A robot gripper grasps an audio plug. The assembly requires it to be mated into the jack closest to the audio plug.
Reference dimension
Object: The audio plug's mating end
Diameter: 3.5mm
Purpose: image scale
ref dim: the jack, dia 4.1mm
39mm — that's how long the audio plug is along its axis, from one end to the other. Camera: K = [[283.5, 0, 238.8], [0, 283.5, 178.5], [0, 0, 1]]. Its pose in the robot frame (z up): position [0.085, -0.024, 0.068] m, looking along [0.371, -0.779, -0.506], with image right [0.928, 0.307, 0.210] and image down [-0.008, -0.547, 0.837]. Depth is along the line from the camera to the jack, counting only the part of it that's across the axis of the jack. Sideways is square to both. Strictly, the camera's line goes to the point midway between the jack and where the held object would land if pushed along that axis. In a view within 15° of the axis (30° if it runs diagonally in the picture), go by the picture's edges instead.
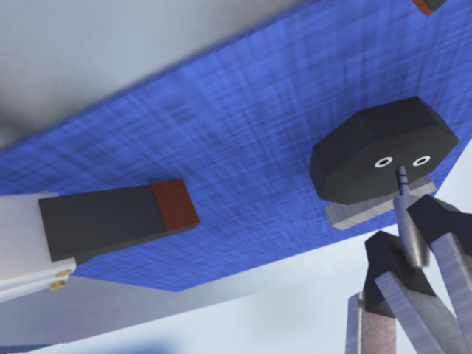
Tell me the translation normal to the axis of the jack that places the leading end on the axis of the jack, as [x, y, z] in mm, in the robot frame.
[-3.2, -2.7, 0.0]

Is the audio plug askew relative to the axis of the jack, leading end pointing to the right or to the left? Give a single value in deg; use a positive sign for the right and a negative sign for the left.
15.9

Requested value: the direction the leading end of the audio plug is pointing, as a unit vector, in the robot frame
[0.23, 0.18, -0.96]

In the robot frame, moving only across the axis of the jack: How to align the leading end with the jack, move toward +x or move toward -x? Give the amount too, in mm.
3 mm -x

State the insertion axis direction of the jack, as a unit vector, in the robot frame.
[0.00, 0.00, -1.00]

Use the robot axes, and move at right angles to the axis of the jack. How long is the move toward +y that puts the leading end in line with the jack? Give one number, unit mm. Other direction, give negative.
-3

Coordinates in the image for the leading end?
(399, 166)

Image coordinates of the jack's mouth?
(383, 162)

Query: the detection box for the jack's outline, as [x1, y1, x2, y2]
[378, 159, 388, 165]

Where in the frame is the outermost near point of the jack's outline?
(382, 160)

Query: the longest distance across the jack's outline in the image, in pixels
11

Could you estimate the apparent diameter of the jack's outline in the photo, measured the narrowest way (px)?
4

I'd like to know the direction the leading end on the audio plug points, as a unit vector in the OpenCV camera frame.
[0.06, -0.90, 0.43]

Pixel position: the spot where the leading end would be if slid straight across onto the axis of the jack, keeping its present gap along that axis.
(388, 170)

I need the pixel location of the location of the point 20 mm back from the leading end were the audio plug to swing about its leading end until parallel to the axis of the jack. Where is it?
(426, 211)

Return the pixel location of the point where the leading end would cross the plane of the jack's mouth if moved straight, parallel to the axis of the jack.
(394, 158)
